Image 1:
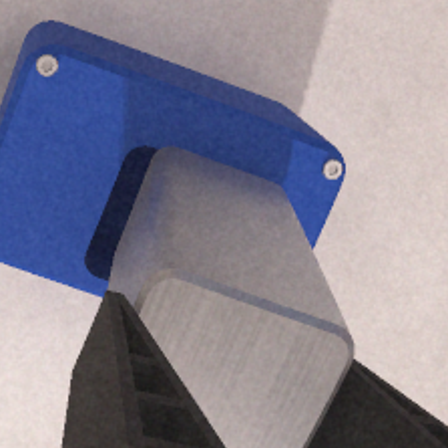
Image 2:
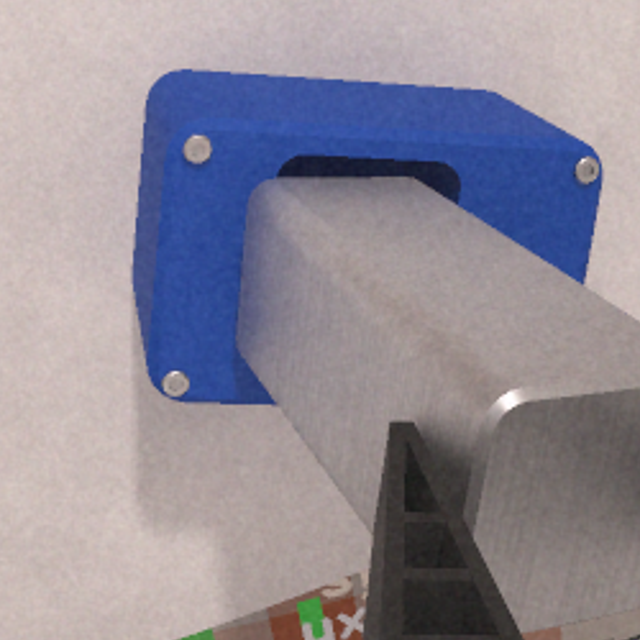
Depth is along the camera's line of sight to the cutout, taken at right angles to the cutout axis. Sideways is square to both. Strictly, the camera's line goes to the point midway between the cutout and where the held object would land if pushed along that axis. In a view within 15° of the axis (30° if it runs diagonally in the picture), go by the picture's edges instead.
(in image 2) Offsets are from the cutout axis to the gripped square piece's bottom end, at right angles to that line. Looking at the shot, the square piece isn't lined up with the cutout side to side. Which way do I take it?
Right

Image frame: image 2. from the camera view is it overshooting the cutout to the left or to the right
to the left

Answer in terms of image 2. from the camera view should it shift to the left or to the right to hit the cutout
to the right

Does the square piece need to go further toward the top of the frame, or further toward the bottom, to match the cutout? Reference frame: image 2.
Further toward the top

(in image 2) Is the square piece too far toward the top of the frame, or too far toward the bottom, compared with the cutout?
Too far toward the bottom

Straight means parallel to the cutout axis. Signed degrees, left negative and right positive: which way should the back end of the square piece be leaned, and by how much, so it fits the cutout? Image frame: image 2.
-8.1°

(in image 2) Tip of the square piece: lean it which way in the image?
Right
